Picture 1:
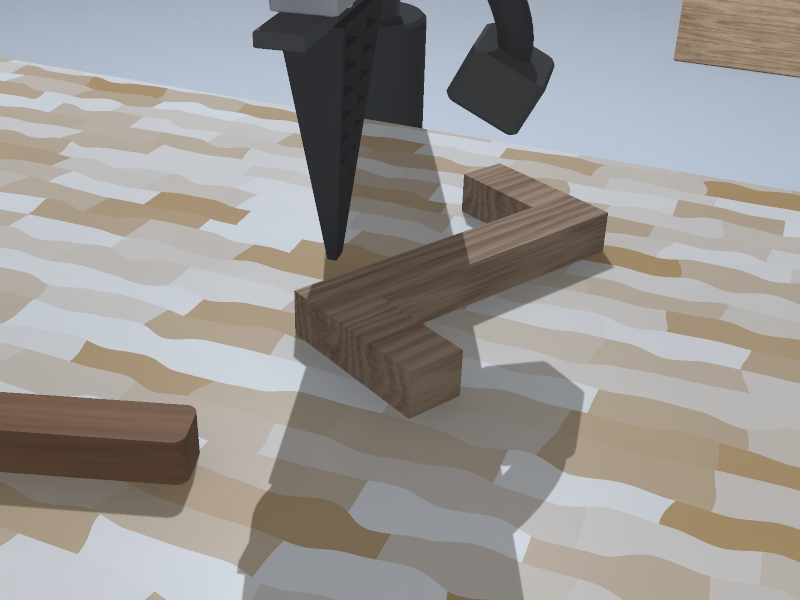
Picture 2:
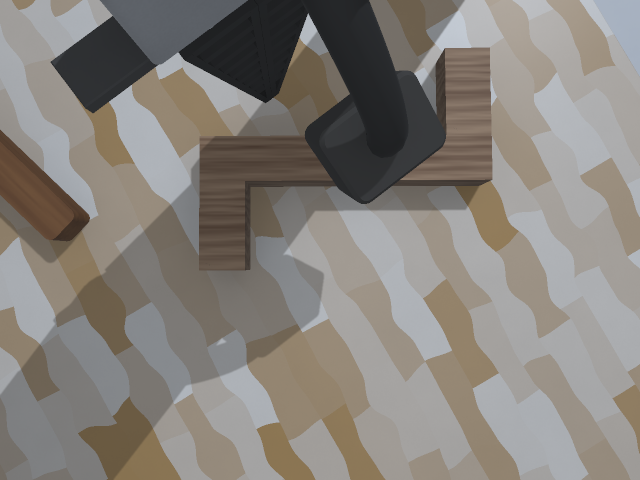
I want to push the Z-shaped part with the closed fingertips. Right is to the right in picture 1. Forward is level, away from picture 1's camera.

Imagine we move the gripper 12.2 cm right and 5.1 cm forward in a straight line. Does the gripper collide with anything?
Yes
